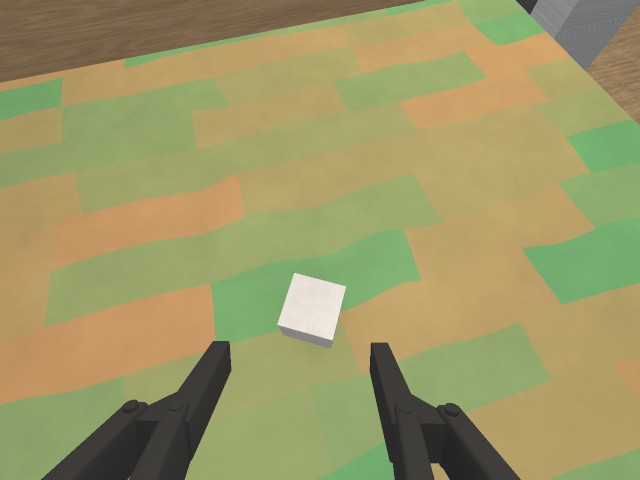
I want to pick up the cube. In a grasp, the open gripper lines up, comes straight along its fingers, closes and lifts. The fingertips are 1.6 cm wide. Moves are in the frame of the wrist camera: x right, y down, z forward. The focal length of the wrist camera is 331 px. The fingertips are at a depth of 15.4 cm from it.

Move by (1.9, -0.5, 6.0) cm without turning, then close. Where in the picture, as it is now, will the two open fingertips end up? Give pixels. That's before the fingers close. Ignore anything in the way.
(285, 315) and (386, 316)

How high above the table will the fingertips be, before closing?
2.1 cm

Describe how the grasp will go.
A finger hits the cube on the way in.
